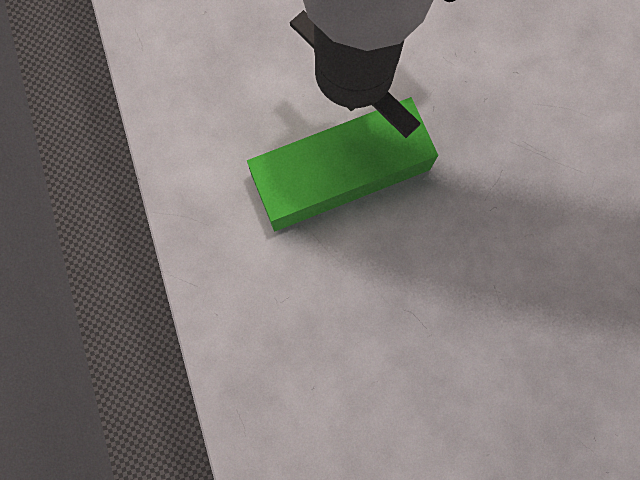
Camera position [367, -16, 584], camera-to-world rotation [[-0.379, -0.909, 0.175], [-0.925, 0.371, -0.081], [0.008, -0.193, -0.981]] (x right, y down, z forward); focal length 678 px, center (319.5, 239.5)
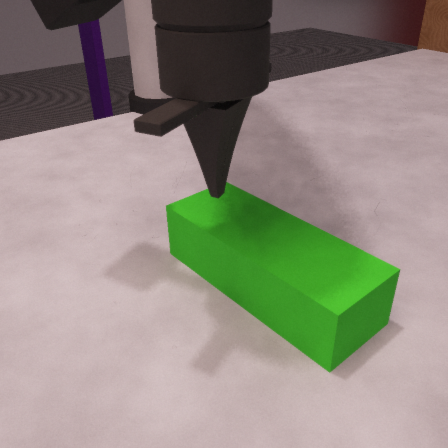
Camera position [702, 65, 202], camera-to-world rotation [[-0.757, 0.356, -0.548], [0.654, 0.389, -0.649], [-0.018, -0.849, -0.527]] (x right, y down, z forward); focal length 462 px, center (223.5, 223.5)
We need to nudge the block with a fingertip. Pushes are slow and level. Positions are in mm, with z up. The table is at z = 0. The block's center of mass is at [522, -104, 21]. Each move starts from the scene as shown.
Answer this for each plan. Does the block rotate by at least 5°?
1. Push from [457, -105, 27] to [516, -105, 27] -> No
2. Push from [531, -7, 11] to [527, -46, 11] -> No
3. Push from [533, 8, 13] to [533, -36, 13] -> No
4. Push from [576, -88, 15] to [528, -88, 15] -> Yes
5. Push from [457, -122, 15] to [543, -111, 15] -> Yes
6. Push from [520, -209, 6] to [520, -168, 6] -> No
